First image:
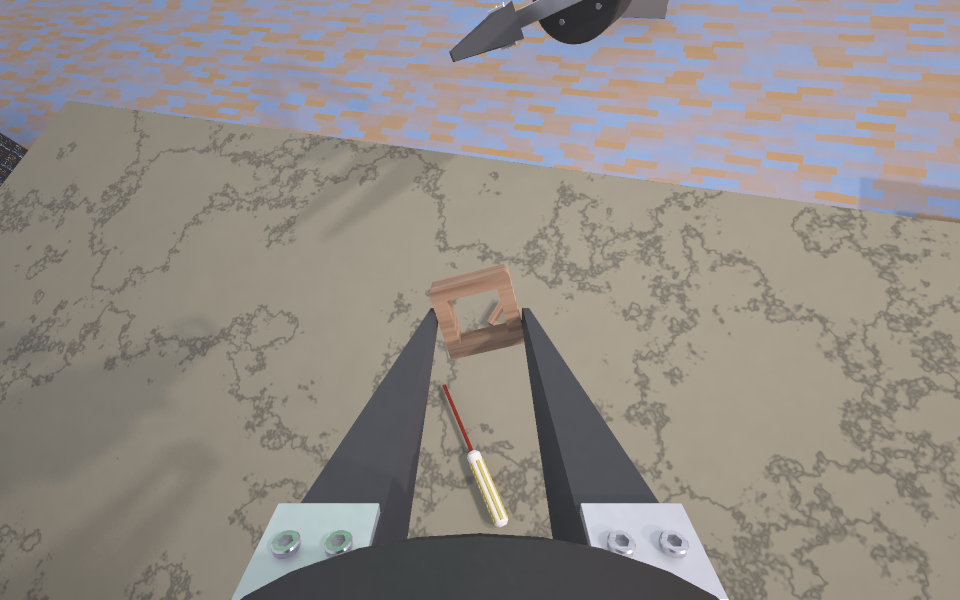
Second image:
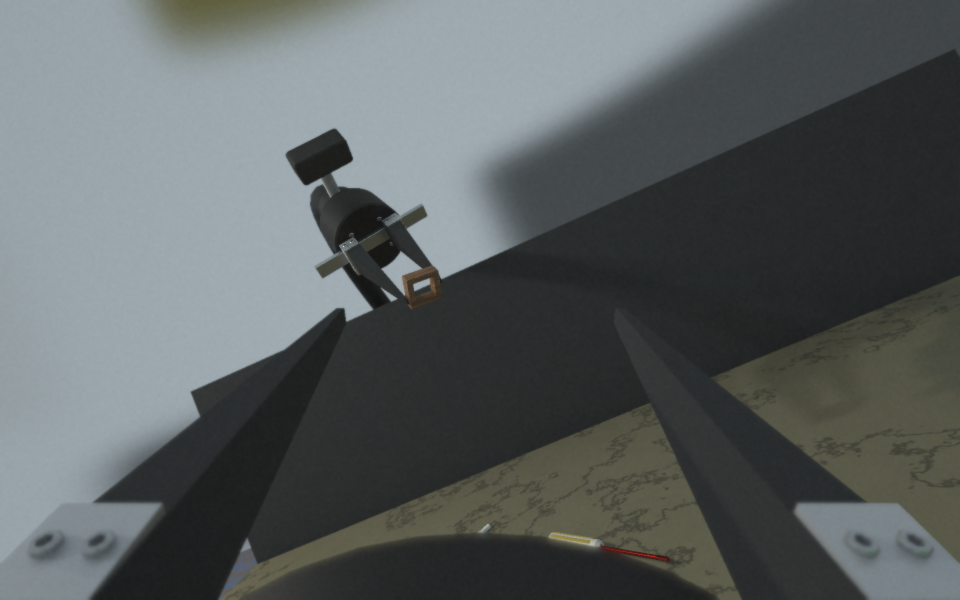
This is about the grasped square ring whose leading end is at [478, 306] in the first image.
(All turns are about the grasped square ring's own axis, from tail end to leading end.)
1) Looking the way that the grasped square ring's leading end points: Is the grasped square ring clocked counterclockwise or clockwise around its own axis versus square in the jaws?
Counterclockwise
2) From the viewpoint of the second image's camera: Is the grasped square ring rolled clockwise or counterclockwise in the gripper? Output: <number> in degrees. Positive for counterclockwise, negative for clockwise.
-15
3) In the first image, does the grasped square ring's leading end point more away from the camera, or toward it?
Away
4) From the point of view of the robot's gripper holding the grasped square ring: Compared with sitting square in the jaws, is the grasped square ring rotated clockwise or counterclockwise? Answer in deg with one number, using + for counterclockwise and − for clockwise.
15
